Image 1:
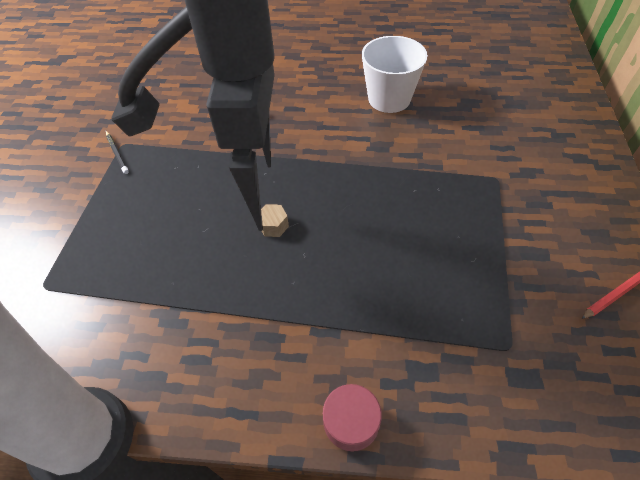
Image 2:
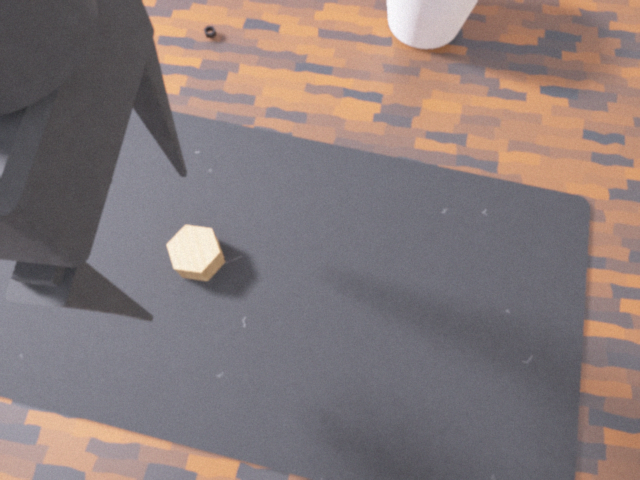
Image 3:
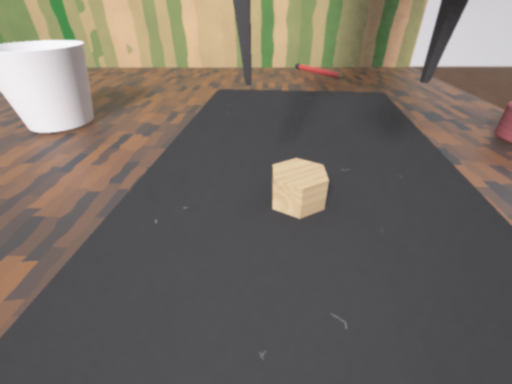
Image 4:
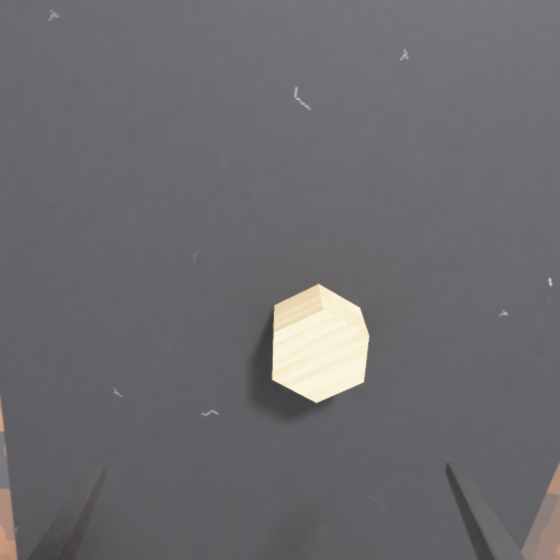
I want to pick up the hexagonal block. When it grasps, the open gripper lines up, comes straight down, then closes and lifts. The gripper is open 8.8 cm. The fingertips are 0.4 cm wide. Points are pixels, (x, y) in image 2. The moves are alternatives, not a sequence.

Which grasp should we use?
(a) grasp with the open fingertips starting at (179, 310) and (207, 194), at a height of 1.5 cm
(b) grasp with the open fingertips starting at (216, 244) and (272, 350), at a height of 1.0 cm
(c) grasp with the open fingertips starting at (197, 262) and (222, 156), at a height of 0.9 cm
(a)

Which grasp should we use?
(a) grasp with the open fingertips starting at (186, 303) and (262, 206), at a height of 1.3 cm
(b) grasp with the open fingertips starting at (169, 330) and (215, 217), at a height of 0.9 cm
(b)

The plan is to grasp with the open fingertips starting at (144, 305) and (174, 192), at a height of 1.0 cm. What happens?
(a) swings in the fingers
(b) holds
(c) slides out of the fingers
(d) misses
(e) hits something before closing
d
